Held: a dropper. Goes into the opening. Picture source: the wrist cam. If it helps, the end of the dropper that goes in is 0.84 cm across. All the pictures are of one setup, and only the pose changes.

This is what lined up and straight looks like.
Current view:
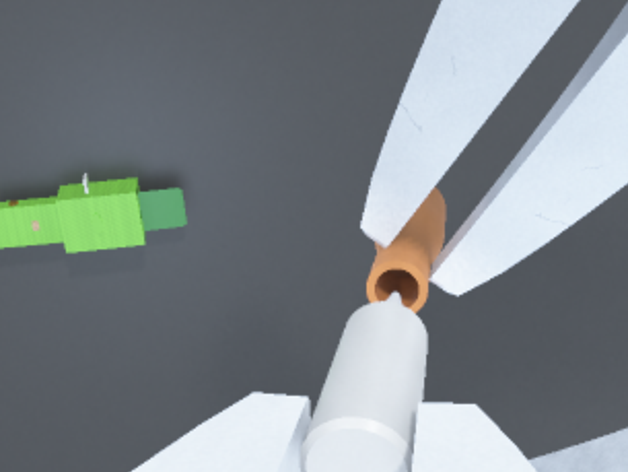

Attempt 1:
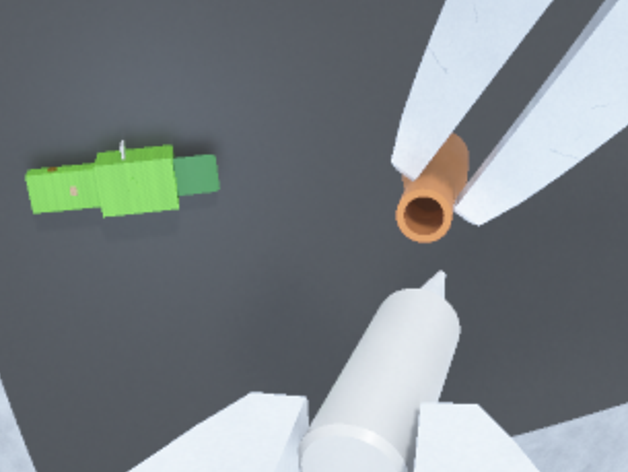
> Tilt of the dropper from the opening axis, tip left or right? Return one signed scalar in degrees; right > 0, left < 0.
+6
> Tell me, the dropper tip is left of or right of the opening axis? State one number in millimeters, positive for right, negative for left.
+6

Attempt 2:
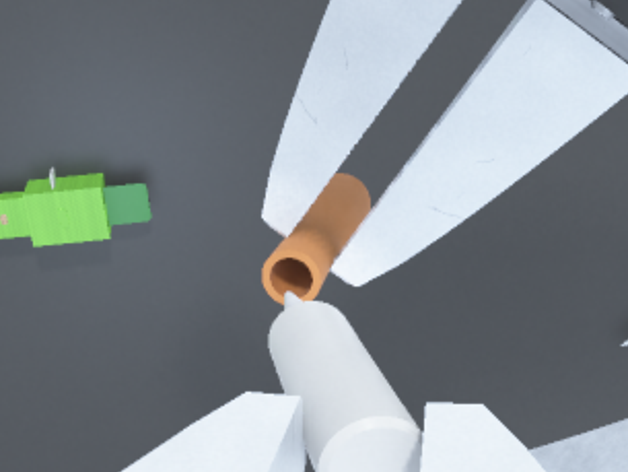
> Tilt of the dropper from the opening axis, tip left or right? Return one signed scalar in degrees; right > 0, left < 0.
-21
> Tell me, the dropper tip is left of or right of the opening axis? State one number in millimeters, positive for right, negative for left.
+1
